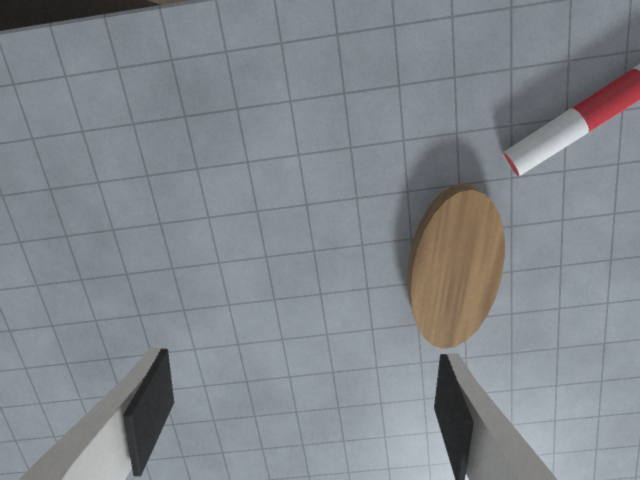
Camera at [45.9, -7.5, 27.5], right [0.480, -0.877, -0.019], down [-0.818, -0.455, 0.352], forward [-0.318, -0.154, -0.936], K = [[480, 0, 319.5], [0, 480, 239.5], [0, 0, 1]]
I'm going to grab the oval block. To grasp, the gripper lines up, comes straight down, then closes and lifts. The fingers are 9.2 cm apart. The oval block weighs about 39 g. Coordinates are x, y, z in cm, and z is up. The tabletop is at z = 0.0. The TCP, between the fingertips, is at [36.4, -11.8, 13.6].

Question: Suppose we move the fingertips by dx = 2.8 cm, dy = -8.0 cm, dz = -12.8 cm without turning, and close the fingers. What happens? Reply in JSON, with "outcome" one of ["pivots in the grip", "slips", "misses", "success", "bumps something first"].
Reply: {"outcome": "success"}

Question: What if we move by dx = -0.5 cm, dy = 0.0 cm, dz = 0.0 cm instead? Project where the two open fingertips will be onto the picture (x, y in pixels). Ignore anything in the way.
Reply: [166, 386] and [428, 392]

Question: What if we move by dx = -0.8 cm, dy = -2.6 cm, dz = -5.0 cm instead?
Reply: [251, 344] and [451, 348]
